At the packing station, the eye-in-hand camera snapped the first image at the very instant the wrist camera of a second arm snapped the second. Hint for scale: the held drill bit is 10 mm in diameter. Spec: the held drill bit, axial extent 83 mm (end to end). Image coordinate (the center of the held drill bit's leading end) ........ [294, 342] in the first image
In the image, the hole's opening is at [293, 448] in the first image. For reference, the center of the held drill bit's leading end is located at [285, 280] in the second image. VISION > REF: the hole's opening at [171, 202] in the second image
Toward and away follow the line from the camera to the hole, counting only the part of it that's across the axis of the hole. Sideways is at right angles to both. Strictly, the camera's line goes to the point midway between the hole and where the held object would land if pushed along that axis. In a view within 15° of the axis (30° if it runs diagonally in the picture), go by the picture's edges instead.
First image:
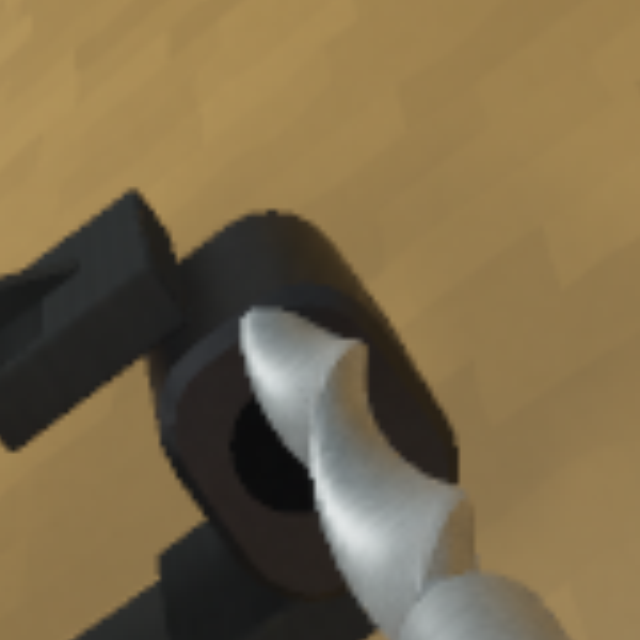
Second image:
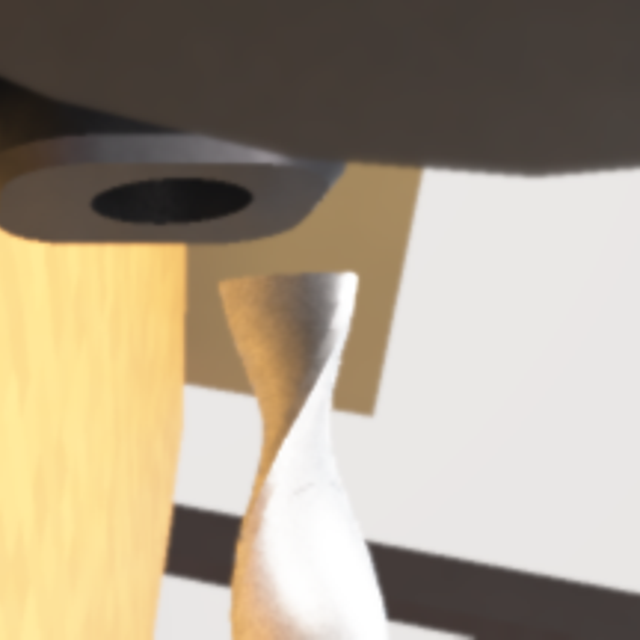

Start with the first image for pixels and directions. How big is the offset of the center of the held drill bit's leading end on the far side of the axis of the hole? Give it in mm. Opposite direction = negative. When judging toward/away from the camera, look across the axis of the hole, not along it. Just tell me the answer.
-9.9
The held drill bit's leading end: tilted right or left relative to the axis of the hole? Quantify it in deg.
3° left
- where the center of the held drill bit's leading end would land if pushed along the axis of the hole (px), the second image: [279, 225]
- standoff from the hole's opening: 4.0 mm
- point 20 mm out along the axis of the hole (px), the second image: [194, 512]
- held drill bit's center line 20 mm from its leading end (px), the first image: [356, 448]
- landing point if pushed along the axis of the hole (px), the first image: [286, 325]
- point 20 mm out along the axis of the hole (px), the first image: [338, 569]
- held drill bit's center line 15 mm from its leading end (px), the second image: [300, 505]
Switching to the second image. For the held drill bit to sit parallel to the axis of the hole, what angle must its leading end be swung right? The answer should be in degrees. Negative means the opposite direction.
-2
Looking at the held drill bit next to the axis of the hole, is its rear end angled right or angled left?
left
